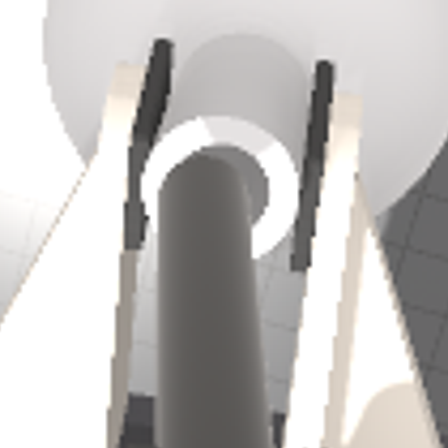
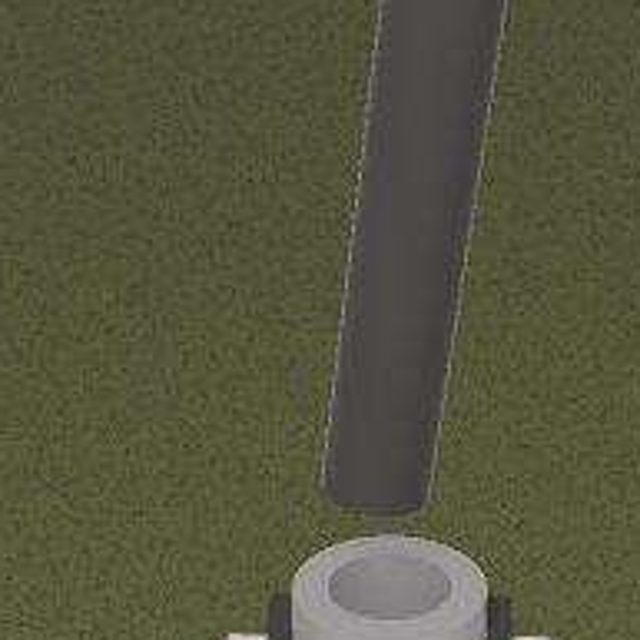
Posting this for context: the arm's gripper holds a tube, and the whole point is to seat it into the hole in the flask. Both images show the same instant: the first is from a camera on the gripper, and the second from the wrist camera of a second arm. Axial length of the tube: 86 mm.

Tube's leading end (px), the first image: (203, 198)
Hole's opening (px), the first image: (220, 191)
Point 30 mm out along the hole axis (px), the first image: (192, 307)
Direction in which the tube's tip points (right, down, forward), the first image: [-0.10, -0.34, 0.94]
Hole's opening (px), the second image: (390, 585)
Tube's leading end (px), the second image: (375, 488)
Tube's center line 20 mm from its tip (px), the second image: (406, 266)
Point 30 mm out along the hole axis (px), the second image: (394, 251)
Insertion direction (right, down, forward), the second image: [-0.04, 0.91, 0.41]
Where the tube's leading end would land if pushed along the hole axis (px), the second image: (374, 572)
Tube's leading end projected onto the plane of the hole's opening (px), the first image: (210, 170)
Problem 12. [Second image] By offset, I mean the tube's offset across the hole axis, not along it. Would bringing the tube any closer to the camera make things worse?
No
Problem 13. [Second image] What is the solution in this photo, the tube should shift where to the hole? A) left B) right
B
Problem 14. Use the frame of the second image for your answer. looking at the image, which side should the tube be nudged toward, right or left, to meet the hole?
right
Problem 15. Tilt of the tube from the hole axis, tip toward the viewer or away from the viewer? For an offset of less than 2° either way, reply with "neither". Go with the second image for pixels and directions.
neither
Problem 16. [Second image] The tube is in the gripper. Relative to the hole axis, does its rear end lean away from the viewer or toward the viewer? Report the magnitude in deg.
1° toward
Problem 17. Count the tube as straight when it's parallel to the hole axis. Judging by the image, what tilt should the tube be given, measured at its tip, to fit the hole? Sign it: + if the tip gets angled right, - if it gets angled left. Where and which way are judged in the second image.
7°
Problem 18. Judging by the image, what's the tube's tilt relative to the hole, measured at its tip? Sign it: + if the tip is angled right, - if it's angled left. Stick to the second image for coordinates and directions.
-7°
